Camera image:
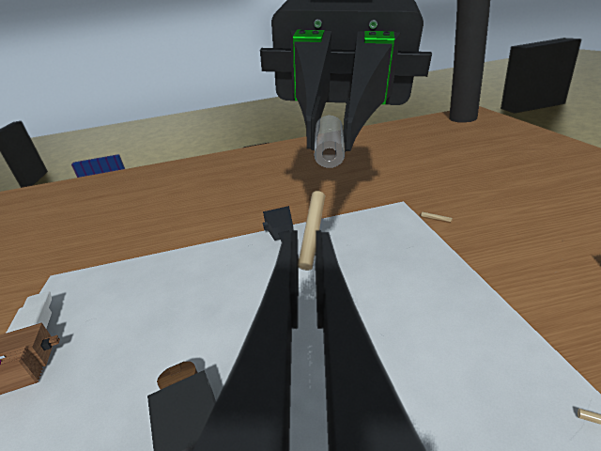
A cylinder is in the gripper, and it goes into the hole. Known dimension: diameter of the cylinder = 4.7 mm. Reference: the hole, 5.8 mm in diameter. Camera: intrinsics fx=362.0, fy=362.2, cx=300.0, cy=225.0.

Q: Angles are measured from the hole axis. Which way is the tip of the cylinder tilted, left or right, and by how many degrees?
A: Right, 8 degrees
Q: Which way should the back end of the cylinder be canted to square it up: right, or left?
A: It should be canted right.
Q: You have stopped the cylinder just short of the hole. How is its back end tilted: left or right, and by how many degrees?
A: Left, 8°
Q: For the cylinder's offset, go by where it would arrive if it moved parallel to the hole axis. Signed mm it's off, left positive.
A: 4.0 mm
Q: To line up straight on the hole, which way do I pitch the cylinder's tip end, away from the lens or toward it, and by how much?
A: Away from the lens, 14°
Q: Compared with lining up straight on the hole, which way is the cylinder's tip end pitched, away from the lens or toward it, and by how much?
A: Toward the lens, 14°
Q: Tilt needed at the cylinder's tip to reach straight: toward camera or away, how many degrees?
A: Away, 14°
